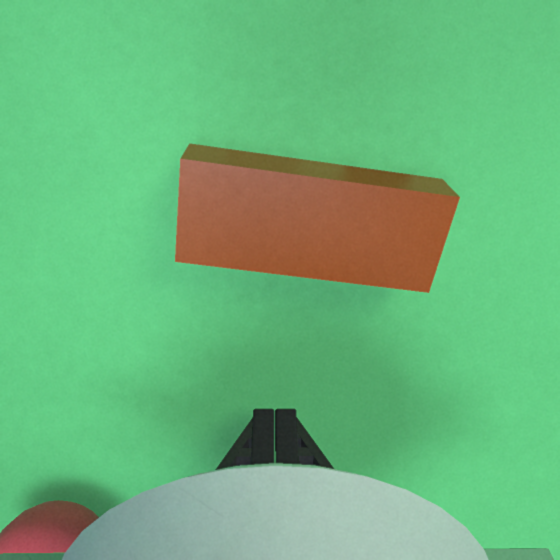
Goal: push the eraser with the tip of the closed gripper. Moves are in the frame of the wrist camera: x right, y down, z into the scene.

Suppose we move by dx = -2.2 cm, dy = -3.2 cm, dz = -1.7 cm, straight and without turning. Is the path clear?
Yes

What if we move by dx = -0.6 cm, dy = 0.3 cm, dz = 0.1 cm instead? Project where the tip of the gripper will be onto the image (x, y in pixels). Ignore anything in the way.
(254, 429)

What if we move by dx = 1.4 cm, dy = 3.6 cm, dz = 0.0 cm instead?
(324, 549)

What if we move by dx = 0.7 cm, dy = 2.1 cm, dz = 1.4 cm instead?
(297, 476)

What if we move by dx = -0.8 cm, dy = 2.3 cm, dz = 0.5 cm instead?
(248, 492)
